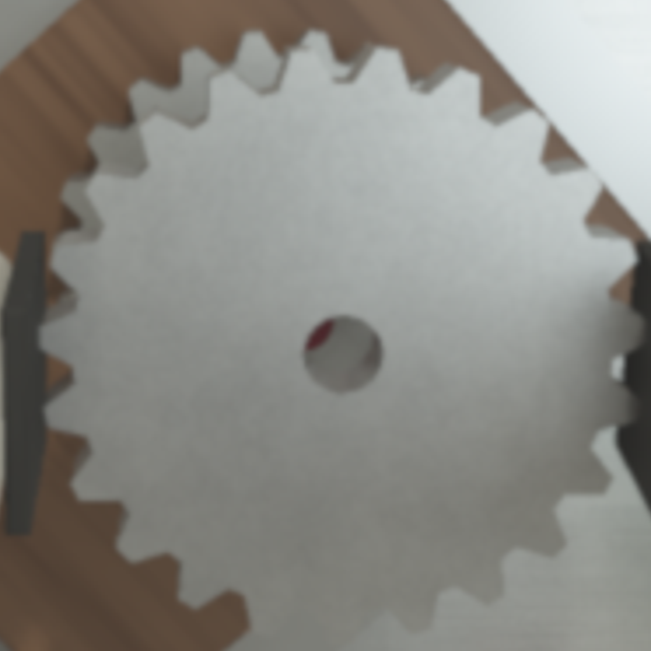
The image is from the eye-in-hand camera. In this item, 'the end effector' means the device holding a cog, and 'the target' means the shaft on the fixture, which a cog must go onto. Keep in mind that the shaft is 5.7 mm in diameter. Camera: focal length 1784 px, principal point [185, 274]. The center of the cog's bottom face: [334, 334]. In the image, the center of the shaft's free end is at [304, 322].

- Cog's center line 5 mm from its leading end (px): [339, 346]
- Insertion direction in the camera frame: [0.00, -0.17, 0.99]
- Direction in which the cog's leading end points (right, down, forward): [0.00, -0.17, 0.98]
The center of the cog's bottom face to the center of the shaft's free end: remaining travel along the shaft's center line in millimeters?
Unclear when looking along the axis: roughly 0 to 12 mm. A look from the side would help.
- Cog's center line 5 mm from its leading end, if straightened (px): [339, 346]
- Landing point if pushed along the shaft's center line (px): [328, 319]
